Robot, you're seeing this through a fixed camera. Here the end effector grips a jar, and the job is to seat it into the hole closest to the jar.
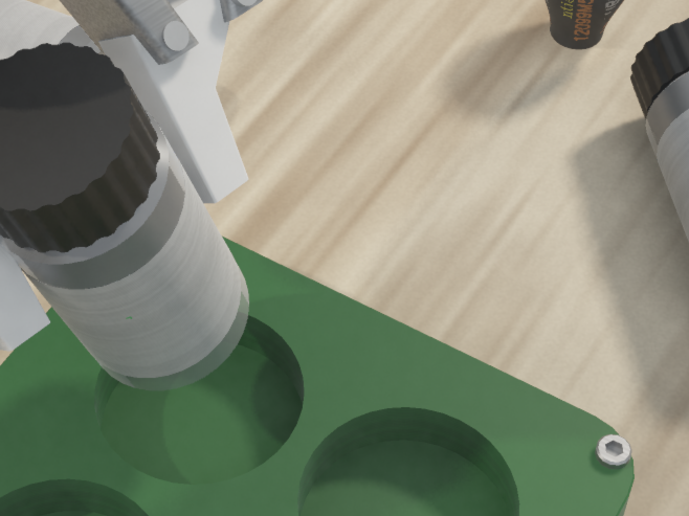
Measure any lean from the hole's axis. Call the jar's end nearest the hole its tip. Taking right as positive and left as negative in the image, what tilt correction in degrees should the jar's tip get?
-13°

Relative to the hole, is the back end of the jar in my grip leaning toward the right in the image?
No

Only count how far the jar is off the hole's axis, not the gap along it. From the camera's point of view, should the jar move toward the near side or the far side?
Toward the near side.

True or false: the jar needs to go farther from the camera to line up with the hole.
False

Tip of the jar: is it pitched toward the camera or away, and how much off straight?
Away, 8°

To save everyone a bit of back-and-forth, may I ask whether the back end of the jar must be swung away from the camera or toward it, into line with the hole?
Away

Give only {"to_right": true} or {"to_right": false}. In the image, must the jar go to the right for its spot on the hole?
{"to_right": true}

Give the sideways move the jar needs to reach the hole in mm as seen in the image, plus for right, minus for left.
+3.2 mm
